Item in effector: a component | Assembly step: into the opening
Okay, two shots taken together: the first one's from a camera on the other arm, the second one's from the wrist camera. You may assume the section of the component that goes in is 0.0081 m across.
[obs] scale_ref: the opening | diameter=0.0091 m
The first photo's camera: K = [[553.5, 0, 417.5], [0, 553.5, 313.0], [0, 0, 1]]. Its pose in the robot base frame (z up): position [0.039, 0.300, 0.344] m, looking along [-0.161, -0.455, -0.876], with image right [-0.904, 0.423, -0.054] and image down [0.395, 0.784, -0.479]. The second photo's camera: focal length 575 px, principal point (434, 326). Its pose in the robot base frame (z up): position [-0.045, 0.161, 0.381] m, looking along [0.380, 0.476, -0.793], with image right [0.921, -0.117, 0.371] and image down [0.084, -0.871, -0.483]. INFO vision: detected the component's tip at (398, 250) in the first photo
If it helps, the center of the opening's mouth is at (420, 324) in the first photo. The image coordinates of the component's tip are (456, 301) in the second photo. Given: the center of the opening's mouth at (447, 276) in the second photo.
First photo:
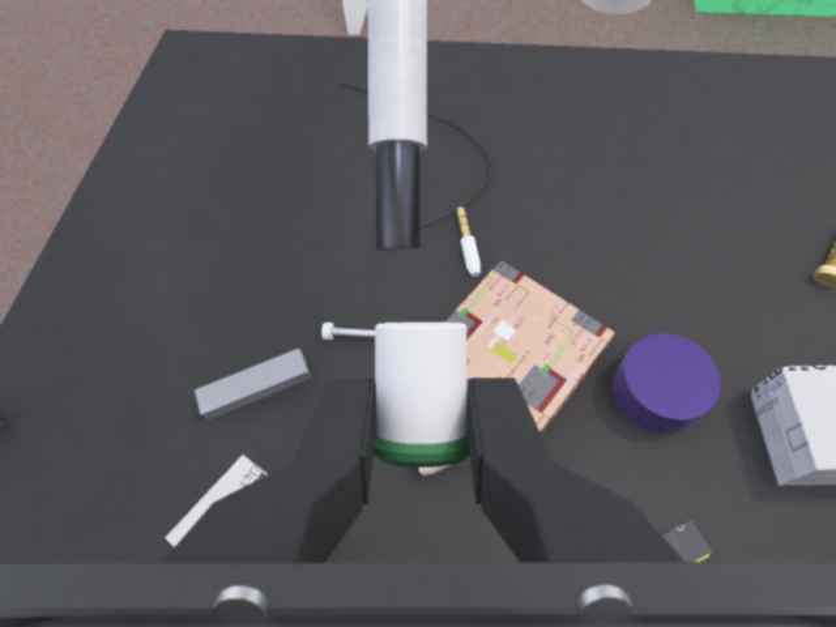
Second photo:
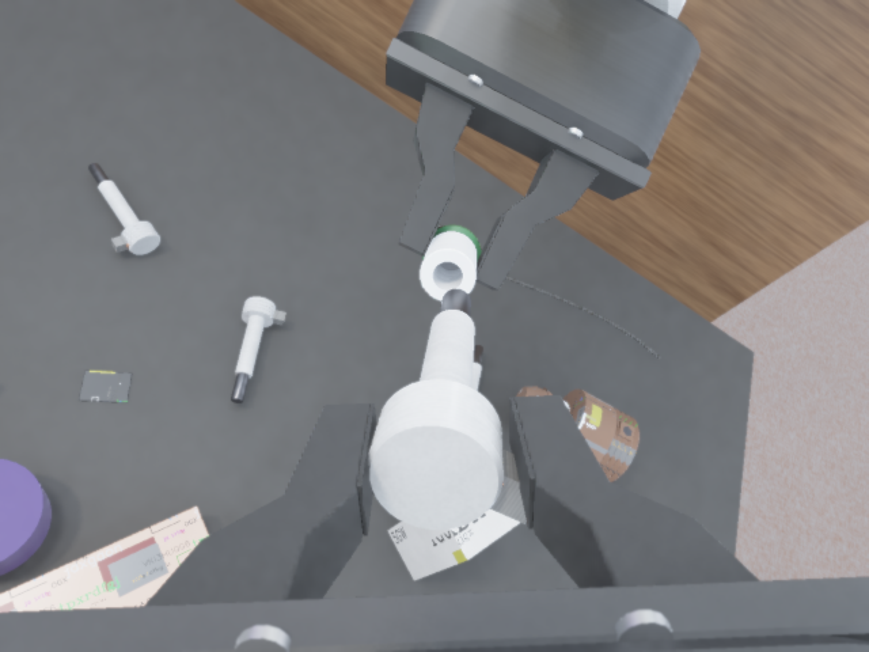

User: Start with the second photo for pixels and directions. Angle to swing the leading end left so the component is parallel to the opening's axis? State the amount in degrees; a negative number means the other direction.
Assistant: 0
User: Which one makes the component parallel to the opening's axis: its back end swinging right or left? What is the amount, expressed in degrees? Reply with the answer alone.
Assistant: 0°
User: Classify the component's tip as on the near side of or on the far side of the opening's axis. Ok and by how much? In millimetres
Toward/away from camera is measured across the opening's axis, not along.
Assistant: Far side, 2 mm
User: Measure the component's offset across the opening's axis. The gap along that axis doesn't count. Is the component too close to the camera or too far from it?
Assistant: Too far
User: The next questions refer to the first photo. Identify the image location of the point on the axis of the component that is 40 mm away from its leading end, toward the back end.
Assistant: (397, 32)
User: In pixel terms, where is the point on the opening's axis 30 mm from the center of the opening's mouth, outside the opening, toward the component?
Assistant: (420, 160)
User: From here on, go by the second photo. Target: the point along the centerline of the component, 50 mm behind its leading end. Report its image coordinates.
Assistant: (444, 393)
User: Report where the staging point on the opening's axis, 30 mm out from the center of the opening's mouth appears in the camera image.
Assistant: (440, 315)
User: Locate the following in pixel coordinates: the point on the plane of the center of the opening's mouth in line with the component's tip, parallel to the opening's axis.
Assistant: (458, 284)
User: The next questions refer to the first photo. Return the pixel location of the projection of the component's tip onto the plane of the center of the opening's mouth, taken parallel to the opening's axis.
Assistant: (398, 324)
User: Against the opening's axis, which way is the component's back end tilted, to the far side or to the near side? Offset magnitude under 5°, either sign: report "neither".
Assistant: neither
